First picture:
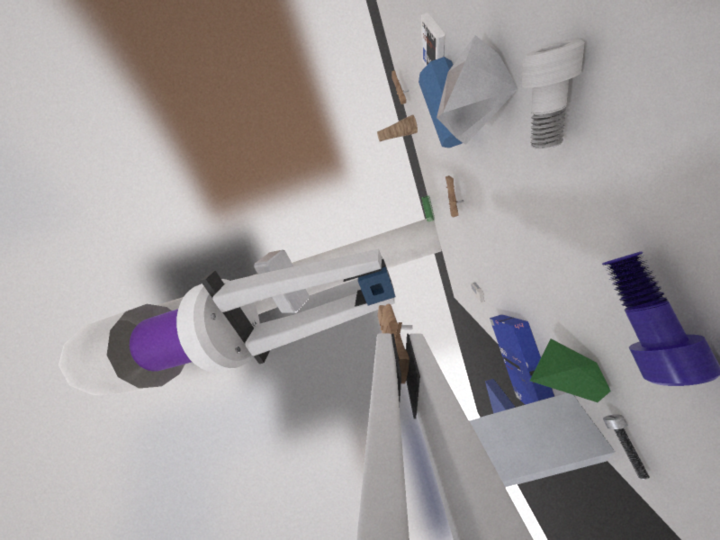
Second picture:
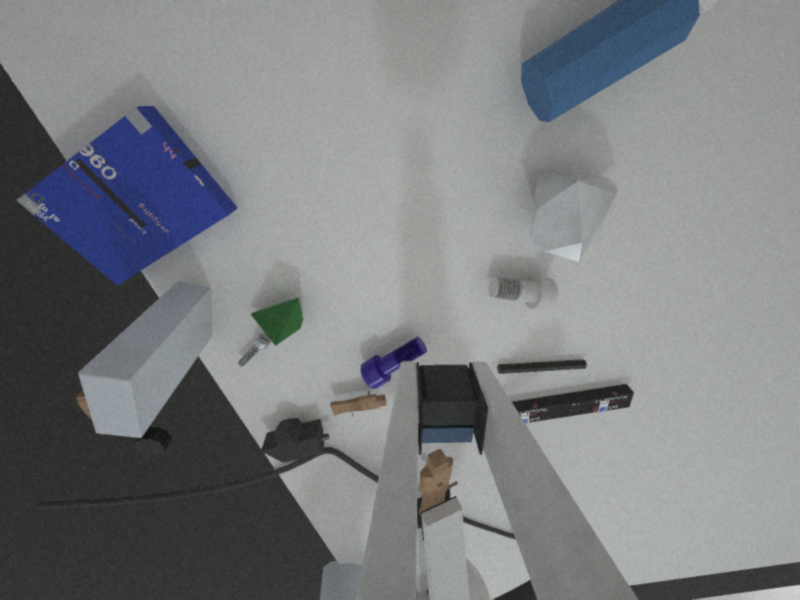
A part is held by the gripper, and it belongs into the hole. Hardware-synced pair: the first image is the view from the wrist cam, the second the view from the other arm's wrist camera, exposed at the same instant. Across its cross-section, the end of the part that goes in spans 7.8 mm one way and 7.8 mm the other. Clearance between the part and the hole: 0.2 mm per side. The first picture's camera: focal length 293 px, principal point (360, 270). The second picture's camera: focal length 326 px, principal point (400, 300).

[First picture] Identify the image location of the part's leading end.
(384, 310)
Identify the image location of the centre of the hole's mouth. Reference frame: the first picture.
(377, 289)
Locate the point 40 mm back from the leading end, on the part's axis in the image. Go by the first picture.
(398, 356)
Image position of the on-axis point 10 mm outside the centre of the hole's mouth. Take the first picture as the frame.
(378, 297)
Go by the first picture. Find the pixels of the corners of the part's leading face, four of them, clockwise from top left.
(378, 304), (391, 305), (389, 316), (377, 316)
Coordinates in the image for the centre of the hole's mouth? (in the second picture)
(442, 422)
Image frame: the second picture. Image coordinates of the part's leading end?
(438, 457)
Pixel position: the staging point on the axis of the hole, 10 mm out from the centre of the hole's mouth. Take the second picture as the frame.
(441, 437)
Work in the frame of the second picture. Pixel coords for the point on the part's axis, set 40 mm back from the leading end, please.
(432, 501)
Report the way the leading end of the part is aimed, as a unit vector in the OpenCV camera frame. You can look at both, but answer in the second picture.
[0.01, -0.84, -0.54]
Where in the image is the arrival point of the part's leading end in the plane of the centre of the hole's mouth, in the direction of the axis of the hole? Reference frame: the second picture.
(441, 417)
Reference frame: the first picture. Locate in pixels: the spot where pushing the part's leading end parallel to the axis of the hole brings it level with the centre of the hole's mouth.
(380, 288)
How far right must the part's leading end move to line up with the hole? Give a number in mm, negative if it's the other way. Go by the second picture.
0.5
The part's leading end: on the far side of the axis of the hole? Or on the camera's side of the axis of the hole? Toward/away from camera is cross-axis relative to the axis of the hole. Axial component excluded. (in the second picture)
far side
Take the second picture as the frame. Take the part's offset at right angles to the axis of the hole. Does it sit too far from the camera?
Yes.
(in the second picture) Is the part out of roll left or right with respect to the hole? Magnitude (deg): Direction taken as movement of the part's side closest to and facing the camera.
right, 26°
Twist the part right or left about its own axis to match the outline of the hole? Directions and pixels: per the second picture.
left
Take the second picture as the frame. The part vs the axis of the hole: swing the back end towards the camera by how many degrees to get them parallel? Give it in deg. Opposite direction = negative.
3
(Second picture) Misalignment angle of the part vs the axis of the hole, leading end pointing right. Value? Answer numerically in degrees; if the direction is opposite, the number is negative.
1
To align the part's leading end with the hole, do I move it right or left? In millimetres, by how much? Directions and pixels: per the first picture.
left, 2.3 mm
